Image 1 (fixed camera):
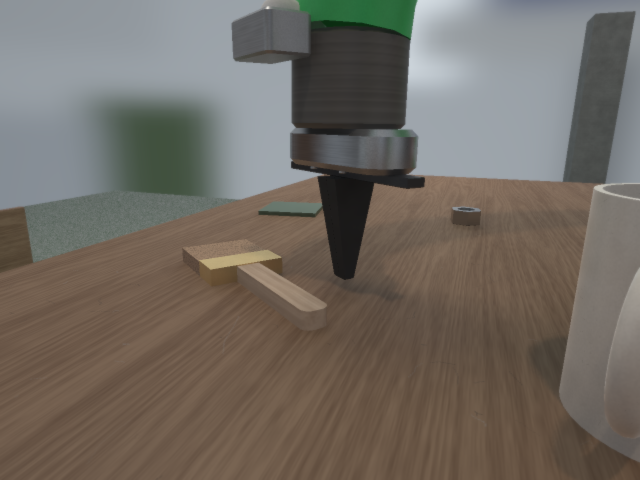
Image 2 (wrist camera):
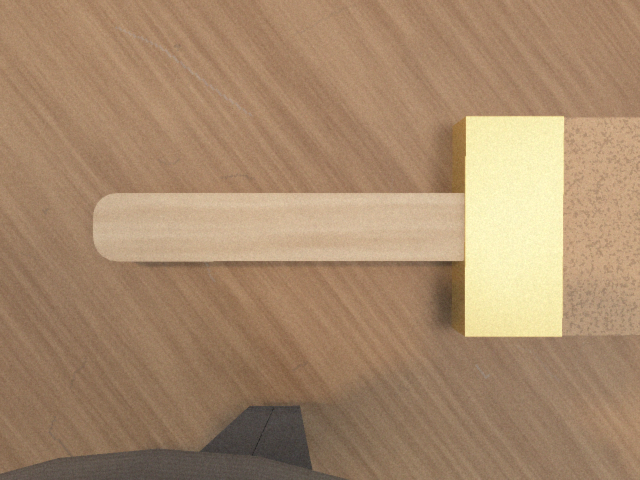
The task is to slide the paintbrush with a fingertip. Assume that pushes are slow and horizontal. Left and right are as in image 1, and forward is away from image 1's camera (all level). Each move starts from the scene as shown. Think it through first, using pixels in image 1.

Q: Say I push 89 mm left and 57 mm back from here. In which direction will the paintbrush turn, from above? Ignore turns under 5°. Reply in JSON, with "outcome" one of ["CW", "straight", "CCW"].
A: Center of mass: (244, 269)
Path: (343, 277) to (200, 307)
Looking along the push, its line passes 57 mm left of the center of mass.
Pushing on the left turns it clockwise.
Answer: {"outcome": "CW"}

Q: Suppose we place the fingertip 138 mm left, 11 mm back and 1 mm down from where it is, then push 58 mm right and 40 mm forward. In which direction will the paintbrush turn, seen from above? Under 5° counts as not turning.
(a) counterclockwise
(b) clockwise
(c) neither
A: Center of mass: (244, 269)
Path: (147, 281) to (240, 264)
Looking along the push, its line passes 11 mm left of the center of mass.
Pushing on the left turns it clockwise.
Answer: b

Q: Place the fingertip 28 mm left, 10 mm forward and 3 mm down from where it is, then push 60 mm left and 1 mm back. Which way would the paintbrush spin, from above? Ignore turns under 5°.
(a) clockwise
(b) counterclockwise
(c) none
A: Center of mass: (244, 269)
Path: (305, 275) to (225, 274)
Looking along the push, its line passes 10 mm left of the center of mass.
Pushing on the left turns it clockwise.
Answer: a
